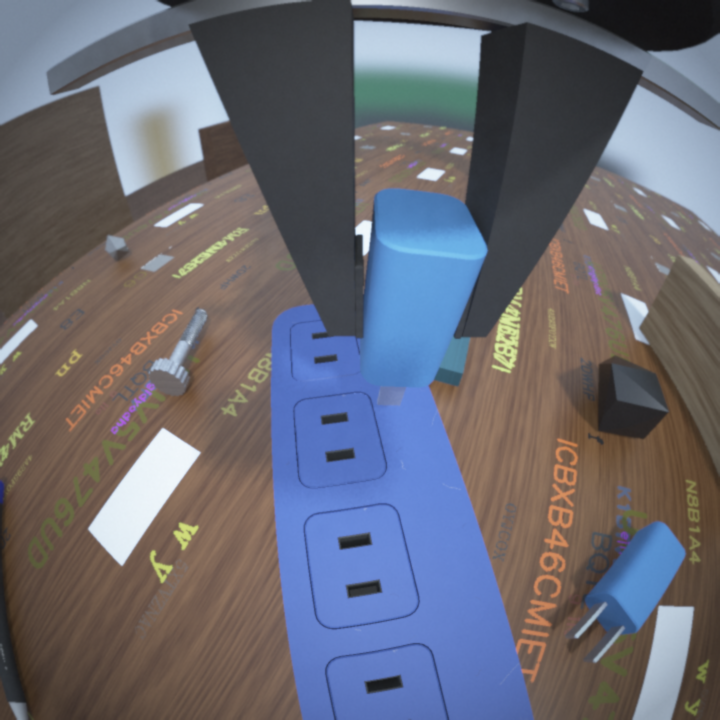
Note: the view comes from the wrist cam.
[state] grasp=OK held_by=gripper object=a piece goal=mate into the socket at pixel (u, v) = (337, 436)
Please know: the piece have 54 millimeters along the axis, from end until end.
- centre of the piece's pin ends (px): (387, 384)
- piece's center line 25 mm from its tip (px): (402, 326)
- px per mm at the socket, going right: 3.4
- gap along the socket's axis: 10.7 mm
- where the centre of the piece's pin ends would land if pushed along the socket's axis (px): (385, 405)
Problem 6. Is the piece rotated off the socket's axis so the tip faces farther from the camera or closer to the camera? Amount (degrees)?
7 deg farther
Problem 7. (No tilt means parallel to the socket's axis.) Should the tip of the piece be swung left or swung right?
It should be swung right.
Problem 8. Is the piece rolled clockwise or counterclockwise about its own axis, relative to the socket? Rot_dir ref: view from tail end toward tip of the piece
clockwise
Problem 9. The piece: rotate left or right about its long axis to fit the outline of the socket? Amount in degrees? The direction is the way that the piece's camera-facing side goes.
10 deg right
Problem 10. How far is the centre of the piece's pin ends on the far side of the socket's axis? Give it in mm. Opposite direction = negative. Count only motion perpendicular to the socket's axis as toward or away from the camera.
11.1
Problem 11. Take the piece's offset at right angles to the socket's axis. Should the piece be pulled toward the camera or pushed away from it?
pulled
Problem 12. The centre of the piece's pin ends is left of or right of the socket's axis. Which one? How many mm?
14.7 mm right
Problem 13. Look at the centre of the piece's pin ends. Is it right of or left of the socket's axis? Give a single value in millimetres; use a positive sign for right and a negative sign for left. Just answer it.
14.7
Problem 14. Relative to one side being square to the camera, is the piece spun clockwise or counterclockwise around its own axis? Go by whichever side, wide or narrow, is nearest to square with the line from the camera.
counterclockwise
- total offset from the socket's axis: 18.4 mm
